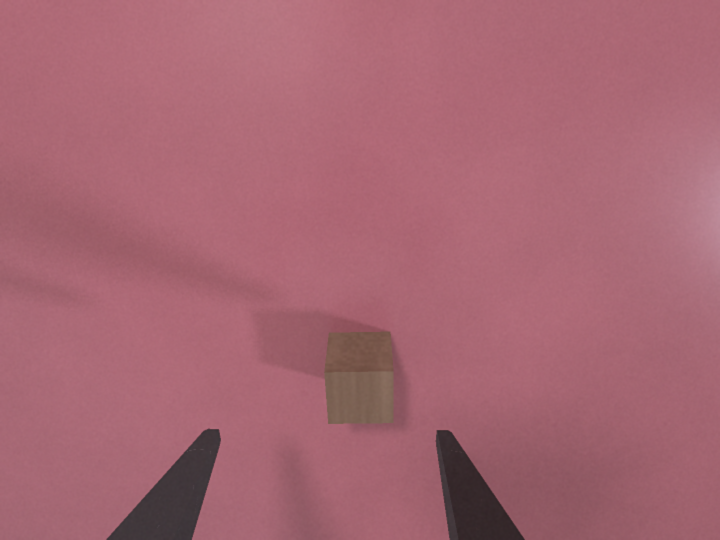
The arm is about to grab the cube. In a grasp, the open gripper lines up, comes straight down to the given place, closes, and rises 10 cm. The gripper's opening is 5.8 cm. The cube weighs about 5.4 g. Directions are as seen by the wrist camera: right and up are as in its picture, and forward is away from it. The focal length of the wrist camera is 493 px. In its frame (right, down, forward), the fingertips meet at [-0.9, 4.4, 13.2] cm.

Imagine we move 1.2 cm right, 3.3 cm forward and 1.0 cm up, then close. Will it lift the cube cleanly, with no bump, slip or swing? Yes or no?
Yes
